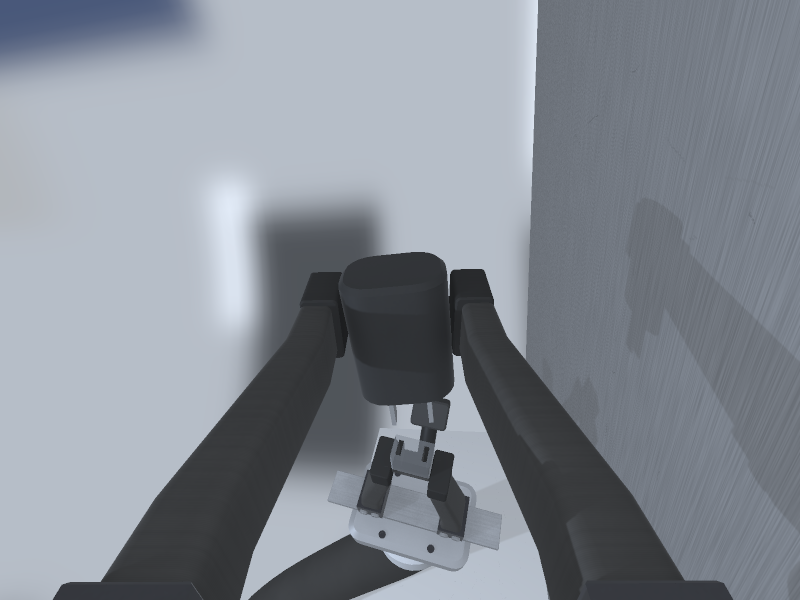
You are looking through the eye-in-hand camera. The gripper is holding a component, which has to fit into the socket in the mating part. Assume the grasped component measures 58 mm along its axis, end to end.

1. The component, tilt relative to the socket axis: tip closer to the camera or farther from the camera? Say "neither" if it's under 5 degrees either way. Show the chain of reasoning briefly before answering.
Tip at (412, 417)
50 mm back along its center line: (395, 293)
If it were straight, that would be at (411, 340)
The difference has a component of 55.4 px farther from the camera
At about 2.99 px/mm, that's 55.4 / 2.99 = 18.5 mm
Its back end leans asin(18.5 / 50) = 22° that way, so its tip points closer to the camera
Final answer: closer

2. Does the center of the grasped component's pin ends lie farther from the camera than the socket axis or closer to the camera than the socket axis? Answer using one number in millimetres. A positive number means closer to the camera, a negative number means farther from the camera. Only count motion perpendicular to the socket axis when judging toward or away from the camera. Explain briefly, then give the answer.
Tip at (412, 417), socket at (412, 450)
Gap along the axis ≈ 61.5 mm
Pushed straight in, it lands at (413, 469)
Its miss has a component of 18.8 px closer to the camera
Scale that way ≈ 2.17 px/mm
Offset = 18.8 / 2.17 = 8.7 mm
Final answer: 8.7

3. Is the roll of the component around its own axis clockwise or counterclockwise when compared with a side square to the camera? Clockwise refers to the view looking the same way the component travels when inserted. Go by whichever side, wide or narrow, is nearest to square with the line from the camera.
clockwise

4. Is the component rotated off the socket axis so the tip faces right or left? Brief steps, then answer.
Tip at (412, 417)
50 mm back along its center line: (395, 293)
If it were straight, that would be at (411, 340)
The difference has a component of 16.4 px left
At about 3.69 px/mm, that's 16.4 / 3.69 = 4.4 mm
Its back end leans asin(4.4 / 50) = 5° that way, so its tip points right
Final answer: right

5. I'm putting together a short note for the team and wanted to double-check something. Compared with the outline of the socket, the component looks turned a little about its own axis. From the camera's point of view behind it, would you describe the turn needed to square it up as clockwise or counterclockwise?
Clockwise

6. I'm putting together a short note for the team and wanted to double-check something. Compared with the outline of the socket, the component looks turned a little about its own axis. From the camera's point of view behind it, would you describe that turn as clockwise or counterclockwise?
Counterclockwise

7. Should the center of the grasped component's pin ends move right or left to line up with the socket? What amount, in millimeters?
0.4 mm left
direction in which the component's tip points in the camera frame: [0.12, 0.86, 0.50]
